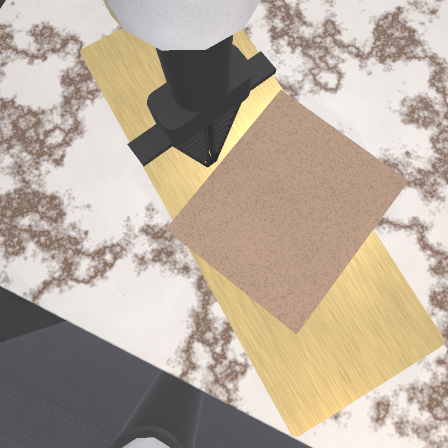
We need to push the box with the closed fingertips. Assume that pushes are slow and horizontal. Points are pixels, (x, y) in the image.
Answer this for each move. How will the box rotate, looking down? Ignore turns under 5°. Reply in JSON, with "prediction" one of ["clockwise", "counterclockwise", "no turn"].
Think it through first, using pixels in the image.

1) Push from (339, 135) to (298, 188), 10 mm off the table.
Center of mass: (283, 209)
Looking along the push, its line passes 1 mm right of the center of mass.
That leaves almost no lever to turn it.
Answer: {"prediction": "no turn"}
